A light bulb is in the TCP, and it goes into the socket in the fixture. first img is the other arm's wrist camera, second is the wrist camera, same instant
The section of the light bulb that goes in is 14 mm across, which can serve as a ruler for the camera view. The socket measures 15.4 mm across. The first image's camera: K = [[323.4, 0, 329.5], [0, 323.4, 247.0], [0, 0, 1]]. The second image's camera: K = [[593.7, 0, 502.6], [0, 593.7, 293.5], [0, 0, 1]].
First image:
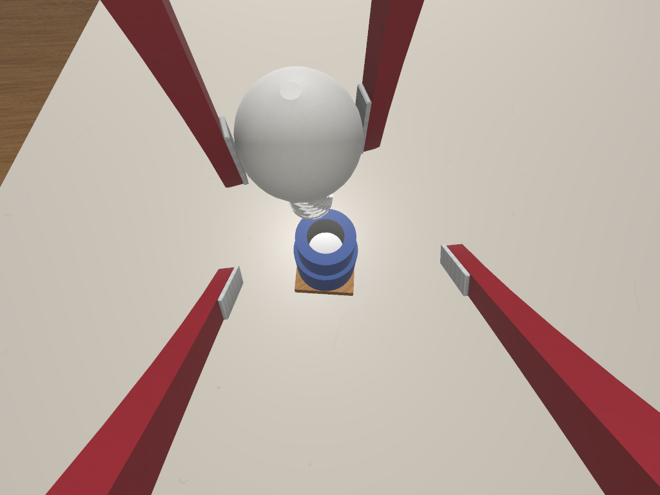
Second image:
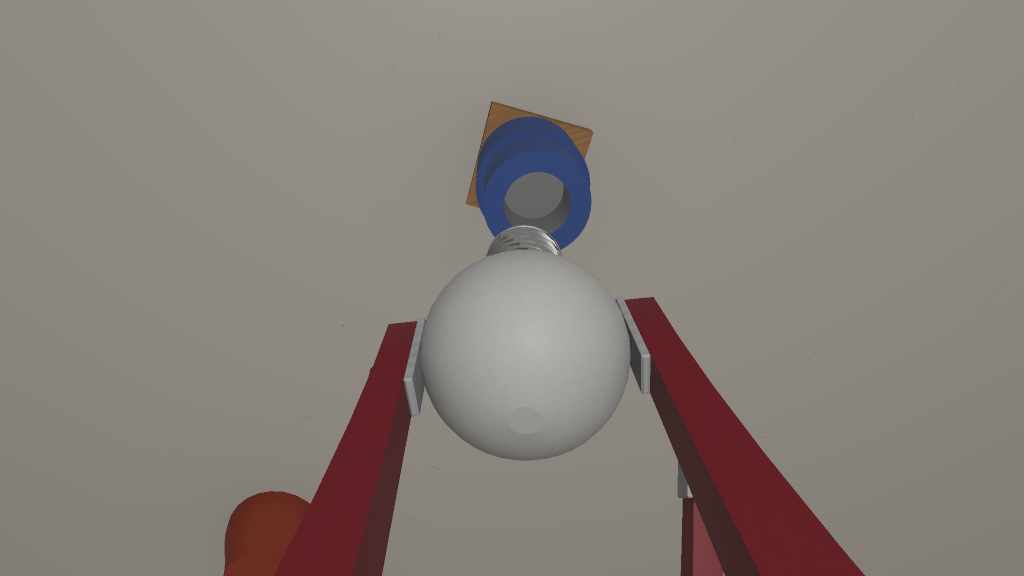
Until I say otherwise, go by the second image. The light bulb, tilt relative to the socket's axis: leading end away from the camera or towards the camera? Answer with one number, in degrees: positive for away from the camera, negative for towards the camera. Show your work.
If it were straight, the light bulb would be seen about 22° from end-on
It's seen about 25° from end-on
Its rear end leans 25 - 22 = 3° away from the camera, so its leading end points towards the camera
=> -3

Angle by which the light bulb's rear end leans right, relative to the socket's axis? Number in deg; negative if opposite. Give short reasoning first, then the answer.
Leading end at (523, 258)
30 mm back along its center line: (524, 349)
If it were straight, that would be at (535, 340)
The difference has a component of 12.5 px left
At about 7.31 px/mm, that's 12.5 / 7.31 = 1.7 mm
Its rear end leans asin(1.7 / 30) = 3° that way, so its leading end points right
=> -3
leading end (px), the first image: (311, 200)
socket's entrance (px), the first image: (325, 235)
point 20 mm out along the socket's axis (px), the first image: (325, 213)
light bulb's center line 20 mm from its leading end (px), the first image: (304, 165)
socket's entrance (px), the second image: (537, 205)
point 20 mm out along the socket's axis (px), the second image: (544, 233)
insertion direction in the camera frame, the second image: [-0.02, -0.42, 0.91]
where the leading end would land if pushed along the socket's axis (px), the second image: (516, 207)
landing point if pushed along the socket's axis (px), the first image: (314, 239)
